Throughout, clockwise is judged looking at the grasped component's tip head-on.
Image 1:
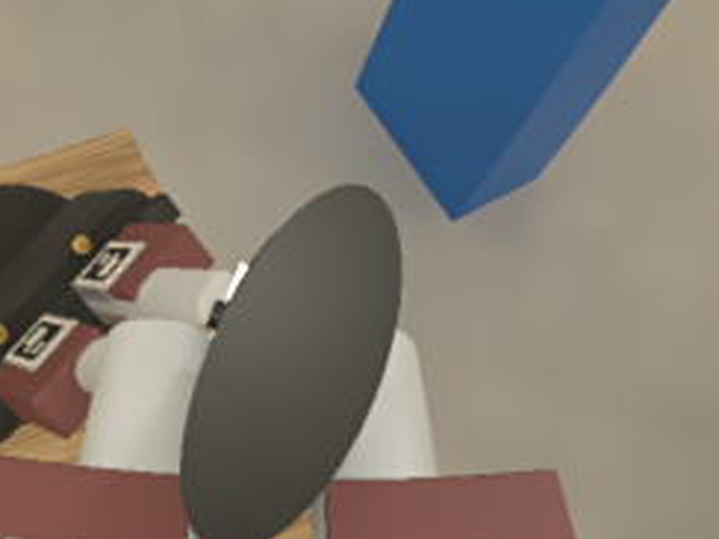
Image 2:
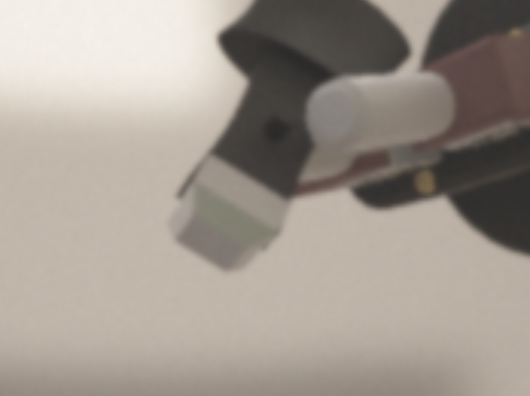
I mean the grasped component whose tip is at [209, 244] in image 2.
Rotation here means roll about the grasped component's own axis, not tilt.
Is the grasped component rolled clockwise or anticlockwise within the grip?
Anticlockwise

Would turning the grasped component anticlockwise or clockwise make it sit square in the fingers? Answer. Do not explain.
Clockwise
